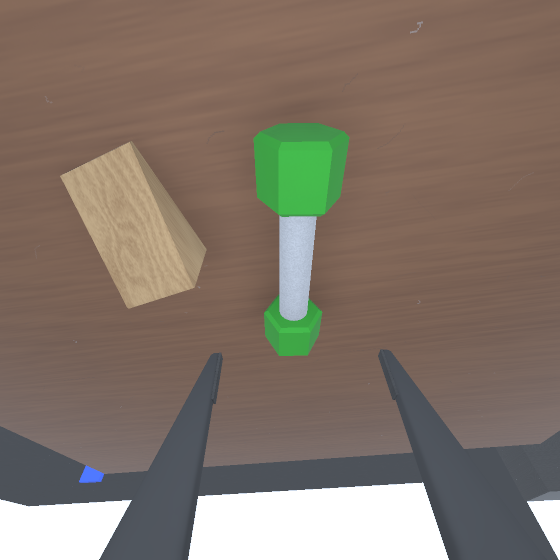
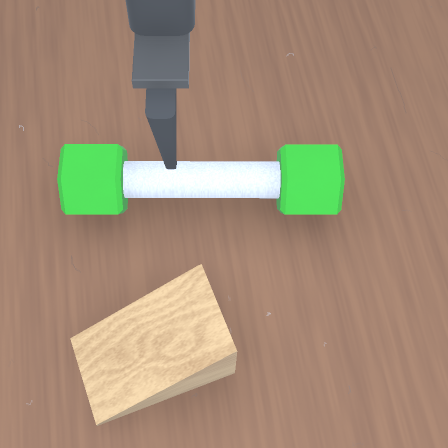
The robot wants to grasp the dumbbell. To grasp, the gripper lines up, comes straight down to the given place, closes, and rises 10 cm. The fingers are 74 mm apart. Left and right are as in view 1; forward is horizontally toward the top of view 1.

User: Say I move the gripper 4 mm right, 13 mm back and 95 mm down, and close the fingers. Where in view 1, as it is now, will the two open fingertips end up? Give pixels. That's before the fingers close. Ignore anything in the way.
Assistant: [247, 257] and [344, 255]

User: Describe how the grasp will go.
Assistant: It's held firmly, and lifts cleanly.

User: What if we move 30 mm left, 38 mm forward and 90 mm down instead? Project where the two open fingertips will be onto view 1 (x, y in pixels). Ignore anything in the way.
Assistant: [185, 195] and [303, 194]

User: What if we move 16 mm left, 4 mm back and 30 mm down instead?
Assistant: [201, 314] and [333, 311]
